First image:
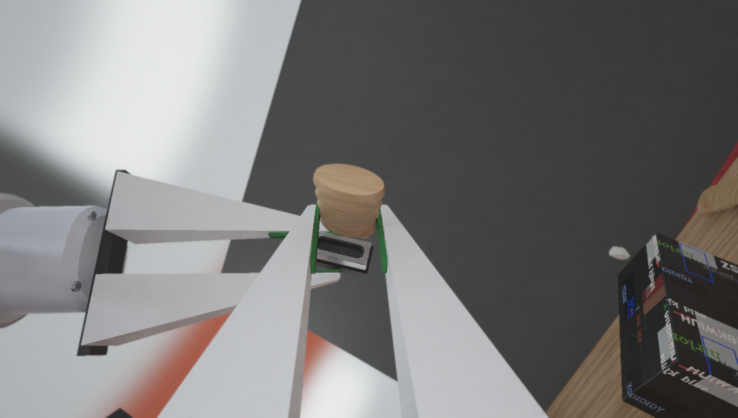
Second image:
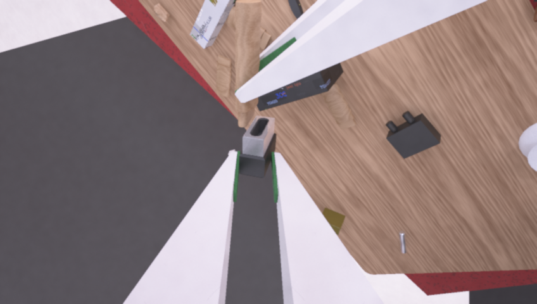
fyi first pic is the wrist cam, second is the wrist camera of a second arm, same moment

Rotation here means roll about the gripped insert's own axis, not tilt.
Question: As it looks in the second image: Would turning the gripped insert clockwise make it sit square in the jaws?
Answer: No
